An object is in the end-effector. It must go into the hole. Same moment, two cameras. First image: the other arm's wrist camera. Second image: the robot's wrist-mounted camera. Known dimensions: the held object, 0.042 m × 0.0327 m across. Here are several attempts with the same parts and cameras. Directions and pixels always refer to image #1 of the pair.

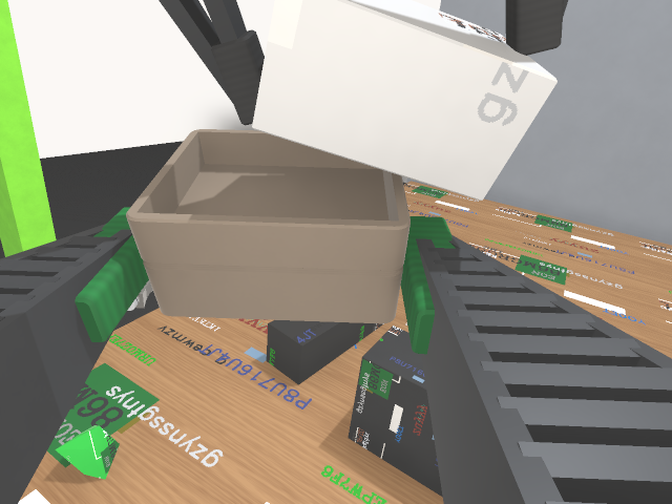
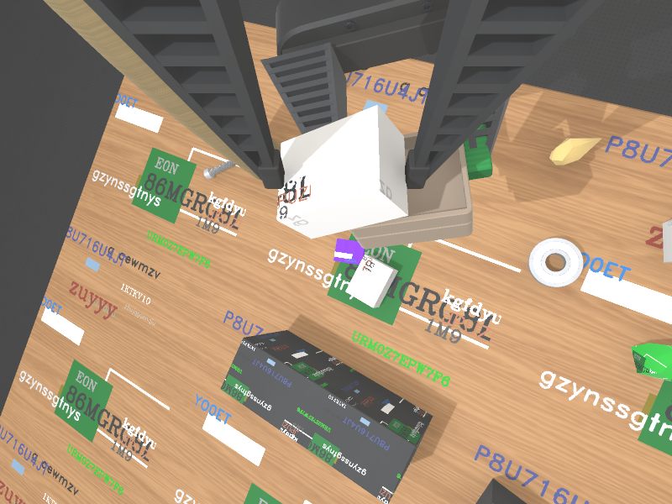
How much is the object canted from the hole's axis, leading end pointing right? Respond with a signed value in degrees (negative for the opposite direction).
-16
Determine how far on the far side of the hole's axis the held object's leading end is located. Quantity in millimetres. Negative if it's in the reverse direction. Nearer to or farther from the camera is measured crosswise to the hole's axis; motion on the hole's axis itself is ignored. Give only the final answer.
5.0
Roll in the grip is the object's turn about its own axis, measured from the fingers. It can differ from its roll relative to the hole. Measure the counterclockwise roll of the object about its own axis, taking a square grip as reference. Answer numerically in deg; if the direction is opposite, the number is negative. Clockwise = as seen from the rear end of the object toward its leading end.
0

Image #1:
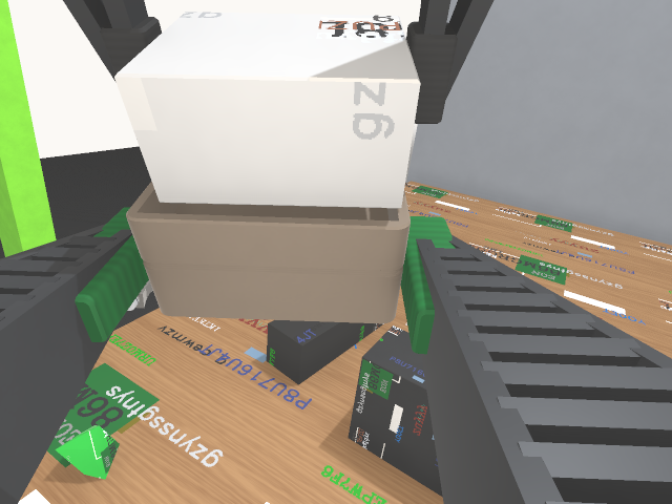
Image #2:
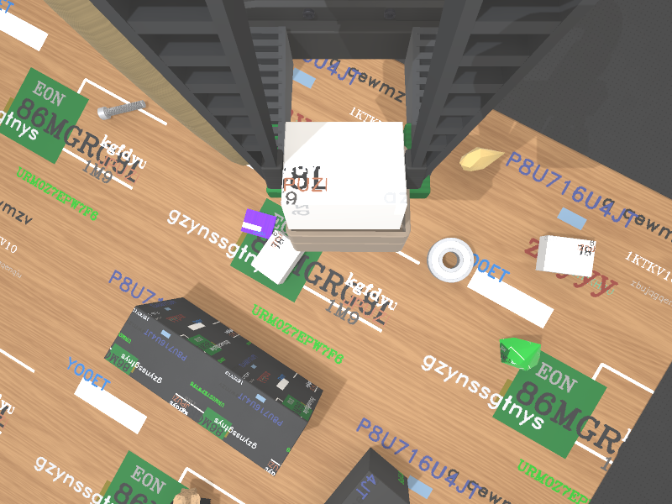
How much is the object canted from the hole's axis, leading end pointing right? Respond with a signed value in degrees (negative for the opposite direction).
1
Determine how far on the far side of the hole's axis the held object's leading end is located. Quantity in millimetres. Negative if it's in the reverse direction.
1.3
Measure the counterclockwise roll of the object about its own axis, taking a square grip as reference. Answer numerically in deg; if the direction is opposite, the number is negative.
0

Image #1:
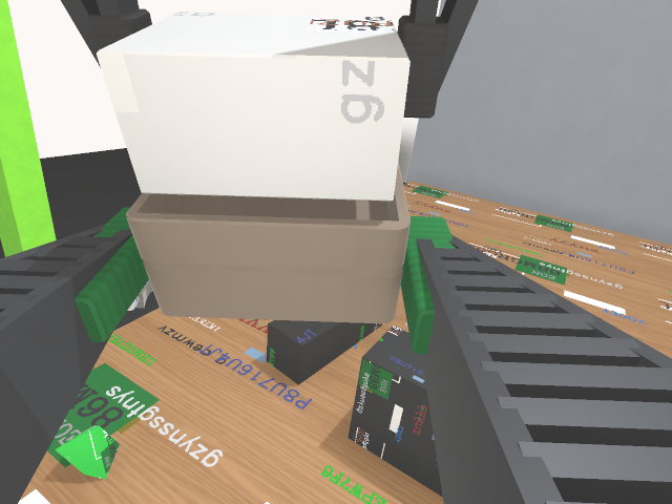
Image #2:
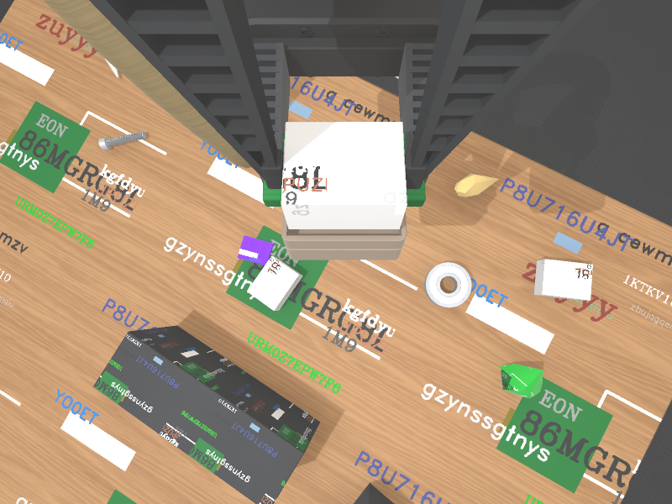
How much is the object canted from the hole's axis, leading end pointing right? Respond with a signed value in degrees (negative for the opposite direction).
0
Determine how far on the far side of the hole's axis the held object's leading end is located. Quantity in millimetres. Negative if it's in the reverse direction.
0.0
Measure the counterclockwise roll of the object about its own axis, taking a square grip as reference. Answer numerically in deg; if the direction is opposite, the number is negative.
0

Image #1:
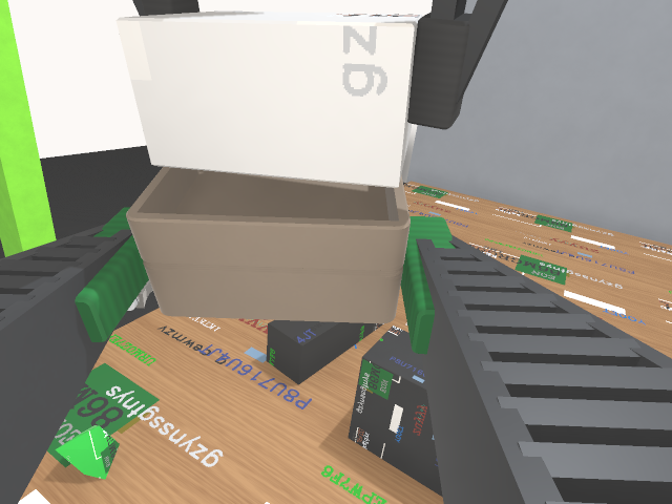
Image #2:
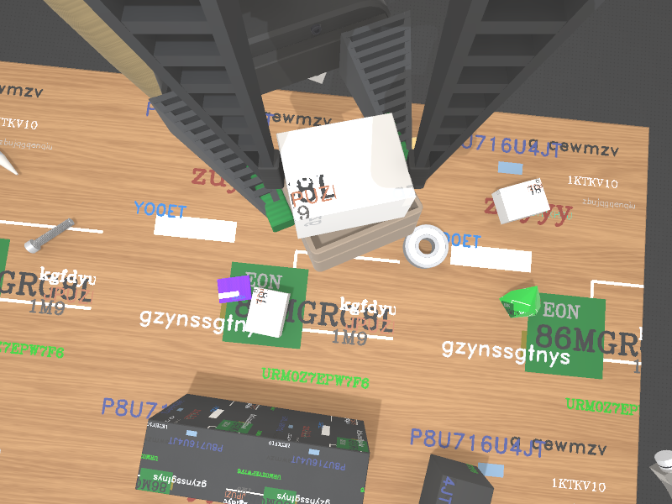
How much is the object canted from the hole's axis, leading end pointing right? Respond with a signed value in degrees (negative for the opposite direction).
0
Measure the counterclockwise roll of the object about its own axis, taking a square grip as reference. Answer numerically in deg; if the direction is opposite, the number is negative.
13

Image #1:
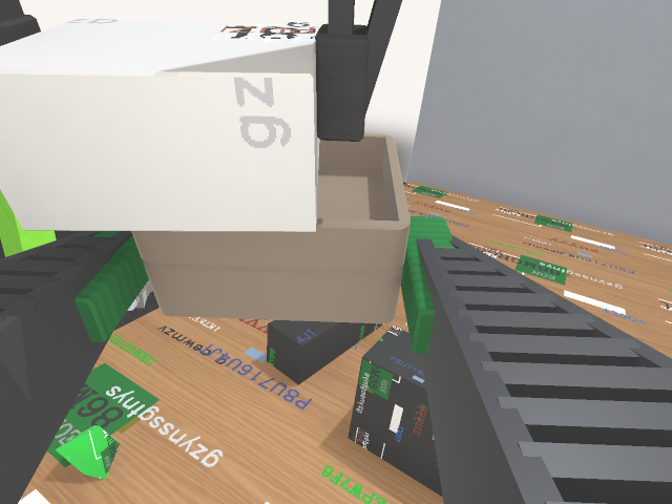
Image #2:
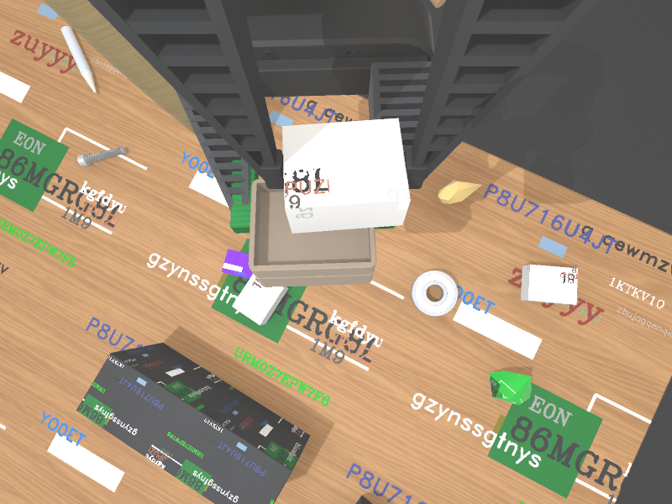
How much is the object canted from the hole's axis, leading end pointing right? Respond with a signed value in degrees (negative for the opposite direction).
0
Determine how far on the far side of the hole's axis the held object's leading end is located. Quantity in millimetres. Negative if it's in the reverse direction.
-7.1
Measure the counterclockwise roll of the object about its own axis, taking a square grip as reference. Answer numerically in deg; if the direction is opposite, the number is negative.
5

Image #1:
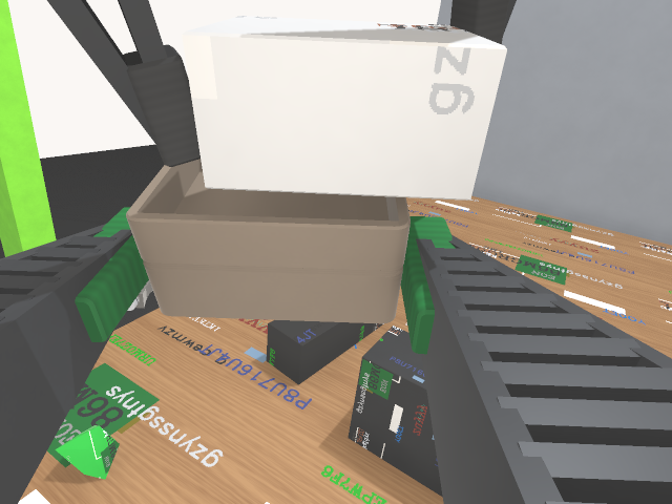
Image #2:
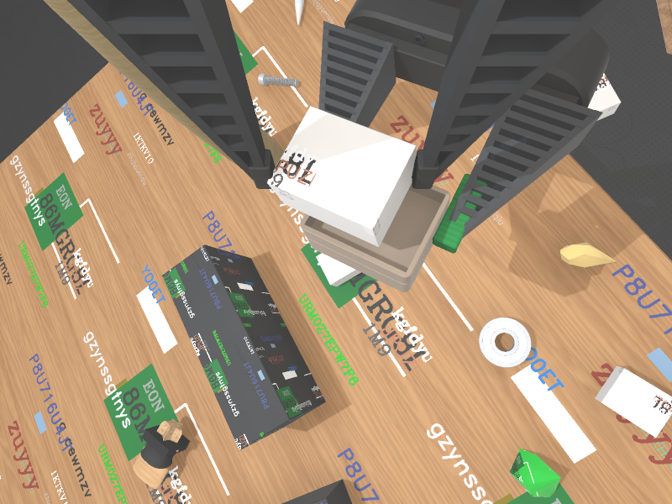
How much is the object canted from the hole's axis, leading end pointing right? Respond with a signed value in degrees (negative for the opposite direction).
-1
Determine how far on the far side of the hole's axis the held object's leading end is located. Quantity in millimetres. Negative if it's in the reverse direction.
-3.4
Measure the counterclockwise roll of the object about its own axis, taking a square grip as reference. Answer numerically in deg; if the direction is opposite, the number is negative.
-28
